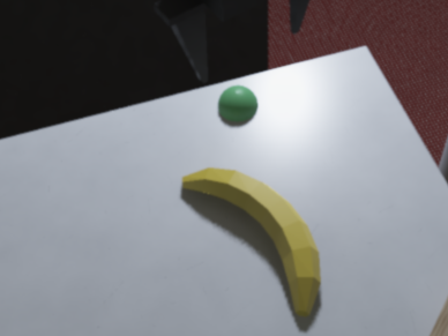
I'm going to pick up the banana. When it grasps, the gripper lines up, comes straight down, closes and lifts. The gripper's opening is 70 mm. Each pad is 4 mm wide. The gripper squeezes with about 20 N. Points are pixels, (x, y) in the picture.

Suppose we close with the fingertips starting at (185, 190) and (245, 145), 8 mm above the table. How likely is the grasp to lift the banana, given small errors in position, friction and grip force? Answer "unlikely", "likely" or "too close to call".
too close to call
